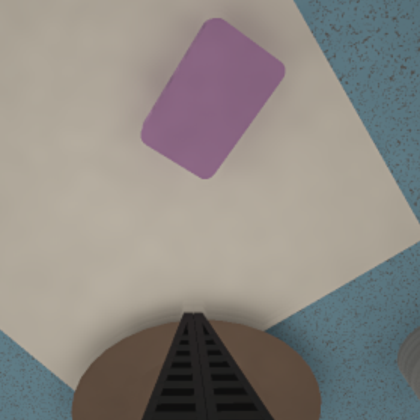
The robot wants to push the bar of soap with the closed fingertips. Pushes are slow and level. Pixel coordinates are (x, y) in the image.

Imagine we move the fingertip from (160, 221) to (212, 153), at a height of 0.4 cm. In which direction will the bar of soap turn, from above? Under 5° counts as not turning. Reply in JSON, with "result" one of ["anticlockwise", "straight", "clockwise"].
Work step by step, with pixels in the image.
In the image, it goes mostly up.
The center of mass is at (208, 101).
The push's line passes right of the center of mass.
Pushing up, right of the center of mass, turns it counterclockwise.
Answer: {"result": "anticlockwise"}
